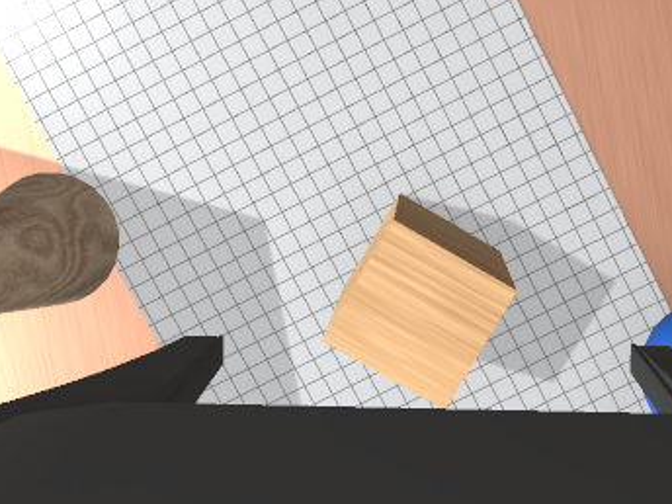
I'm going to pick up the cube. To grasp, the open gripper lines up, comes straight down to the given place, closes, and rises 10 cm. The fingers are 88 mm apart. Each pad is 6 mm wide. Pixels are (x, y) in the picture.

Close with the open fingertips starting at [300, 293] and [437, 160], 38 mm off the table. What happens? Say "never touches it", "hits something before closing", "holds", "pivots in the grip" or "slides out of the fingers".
slides out of the fingers
